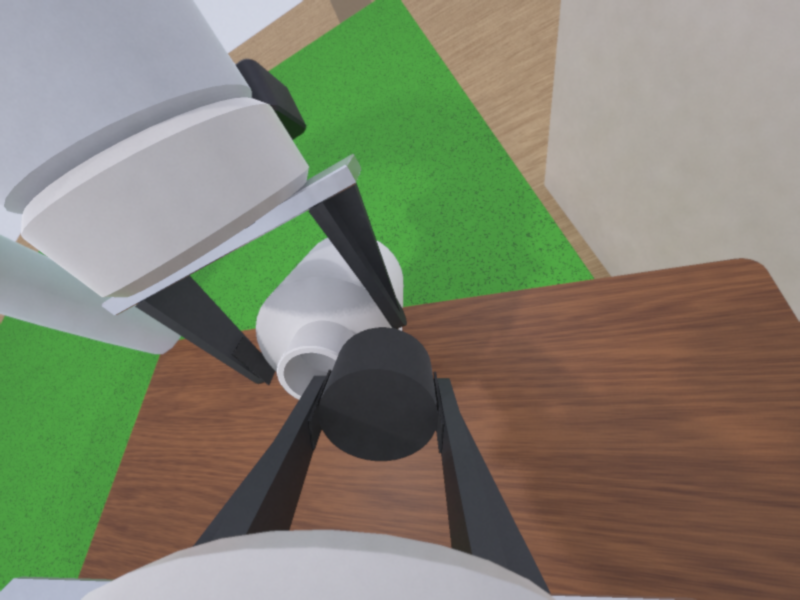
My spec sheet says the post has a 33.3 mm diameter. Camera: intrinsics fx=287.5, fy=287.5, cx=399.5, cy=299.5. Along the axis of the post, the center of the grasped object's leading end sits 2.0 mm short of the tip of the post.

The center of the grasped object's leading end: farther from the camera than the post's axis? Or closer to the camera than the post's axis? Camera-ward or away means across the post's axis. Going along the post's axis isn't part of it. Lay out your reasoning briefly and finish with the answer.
Leading end at (383,368), post at (315,378)
Gap along the axis ≈ 2.0 mm
Pushed straight on, it lands at (384,365)
Its miss has a component of 27.2 px closer to the camera
Scale that way ≈ 1.81 px/mm
Offset = 27.2 / 1.81 = 15.0 mm
=> closer
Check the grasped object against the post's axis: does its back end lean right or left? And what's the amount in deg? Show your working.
Leading end at (383,368)
20 mm back along its center line: (379,404)
If it were straight, that would be at (379,408)
The difference has a component of 1.4 px left
At about 2.89 px/mm, that's 1.4 / 2.89 = 0.5 mm
Its back end leans asin(0.5 / 20) = 1° that way, so its leading end points right
=> 1° left
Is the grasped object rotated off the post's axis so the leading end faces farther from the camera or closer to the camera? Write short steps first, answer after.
If it were straight, the grasped object would be seen about 42° from end-on
It's seen about 36° from end-on
Its back end leans 42 - 36 = 6° closer to the camera, so its leading end points farther from the camera
=> farther
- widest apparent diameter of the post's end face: 76 px
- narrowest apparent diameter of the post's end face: 55 px
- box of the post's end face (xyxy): [278, 348, 352, 404]
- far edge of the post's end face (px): (311,403)
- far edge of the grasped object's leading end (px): (372,404)
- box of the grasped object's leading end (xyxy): [337, 326, 431, 405]
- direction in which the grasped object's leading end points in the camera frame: [0.02, -0.38, 0.92]
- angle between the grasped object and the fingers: 0°
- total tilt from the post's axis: 6°
